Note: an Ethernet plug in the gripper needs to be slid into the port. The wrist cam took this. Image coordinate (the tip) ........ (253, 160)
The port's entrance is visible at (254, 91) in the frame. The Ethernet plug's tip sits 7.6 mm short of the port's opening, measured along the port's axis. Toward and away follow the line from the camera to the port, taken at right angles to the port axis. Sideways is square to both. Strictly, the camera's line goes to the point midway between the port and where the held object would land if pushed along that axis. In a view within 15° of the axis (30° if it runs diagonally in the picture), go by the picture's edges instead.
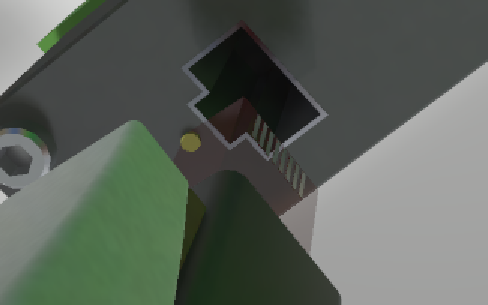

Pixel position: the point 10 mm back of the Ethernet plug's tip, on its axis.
(233, 231)
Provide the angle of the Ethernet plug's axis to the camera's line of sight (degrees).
33
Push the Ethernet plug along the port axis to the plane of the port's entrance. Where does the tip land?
(268, 118)
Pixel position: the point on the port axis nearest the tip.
(238, 131)
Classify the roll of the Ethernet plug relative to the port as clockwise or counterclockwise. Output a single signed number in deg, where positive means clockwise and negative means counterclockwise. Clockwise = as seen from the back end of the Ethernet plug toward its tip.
+6
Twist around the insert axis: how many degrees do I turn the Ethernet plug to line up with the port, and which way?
6°, counterclockwise
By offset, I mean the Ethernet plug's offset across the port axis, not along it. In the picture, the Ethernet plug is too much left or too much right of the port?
Too much right
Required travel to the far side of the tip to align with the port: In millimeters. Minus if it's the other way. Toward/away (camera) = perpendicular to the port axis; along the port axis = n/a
-2.3
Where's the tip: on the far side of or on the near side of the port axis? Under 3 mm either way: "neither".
neither
